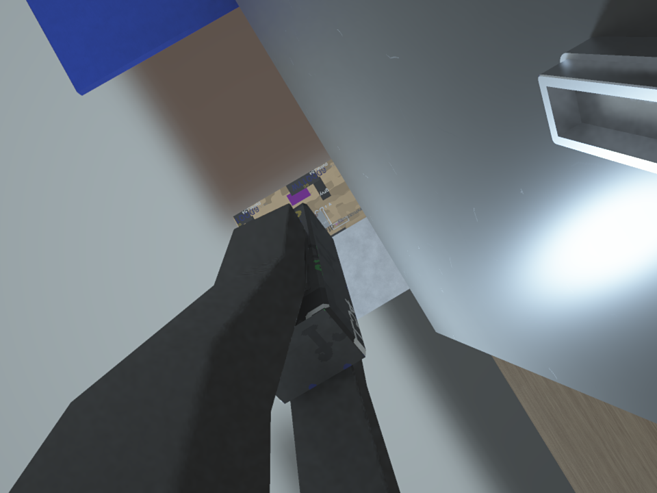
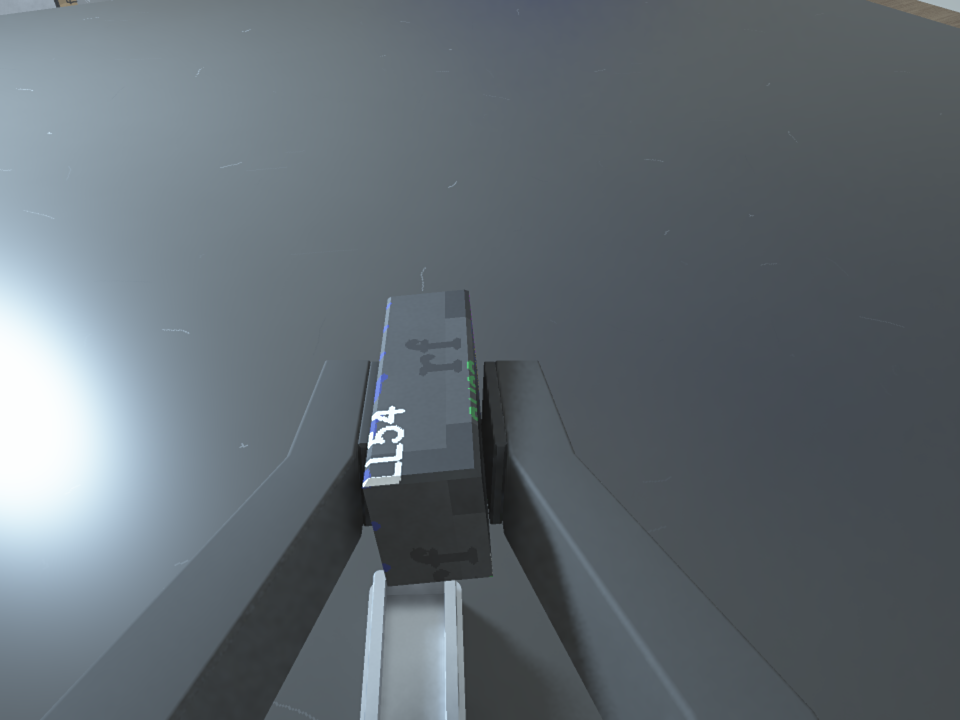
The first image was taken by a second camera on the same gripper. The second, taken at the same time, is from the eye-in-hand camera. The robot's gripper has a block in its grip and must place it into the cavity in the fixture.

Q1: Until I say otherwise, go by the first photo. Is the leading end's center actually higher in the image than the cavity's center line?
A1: yes
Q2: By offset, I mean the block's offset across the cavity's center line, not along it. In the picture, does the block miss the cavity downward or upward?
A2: It misses upward in the picture.
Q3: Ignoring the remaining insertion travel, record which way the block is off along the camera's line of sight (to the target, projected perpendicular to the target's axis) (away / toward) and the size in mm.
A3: Toward, 1.2 mm
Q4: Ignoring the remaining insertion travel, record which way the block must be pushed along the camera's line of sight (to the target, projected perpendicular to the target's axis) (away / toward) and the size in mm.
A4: Away, 1.2 mm
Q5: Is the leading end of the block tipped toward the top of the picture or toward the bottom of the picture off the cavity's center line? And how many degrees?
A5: up, 1°
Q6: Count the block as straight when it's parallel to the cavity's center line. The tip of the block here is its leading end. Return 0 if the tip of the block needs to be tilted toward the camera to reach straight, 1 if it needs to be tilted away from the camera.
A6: 1
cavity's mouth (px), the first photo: (622, 126)
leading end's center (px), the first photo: (331, 265)
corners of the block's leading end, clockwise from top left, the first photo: (307, 204), (333, 239), (366, 350), (329, 306)
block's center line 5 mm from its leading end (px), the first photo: (316, 275)
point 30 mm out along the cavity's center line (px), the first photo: (532, 180)
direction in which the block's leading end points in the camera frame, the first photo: [0.83, -0.53, -0.17]
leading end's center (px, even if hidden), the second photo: (441, 467)
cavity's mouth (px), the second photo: (412, 672)
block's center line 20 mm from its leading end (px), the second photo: (428, 387)
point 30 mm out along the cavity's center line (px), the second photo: (410, 624)
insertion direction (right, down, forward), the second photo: [-0.05, 0.73, 0.68]
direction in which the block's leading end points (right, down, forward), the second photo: [0.09, 0.82, 0.56]
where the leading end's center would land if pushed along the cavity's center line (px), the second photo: (438, 660)
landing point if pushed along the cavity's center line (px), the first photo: (609, 101)
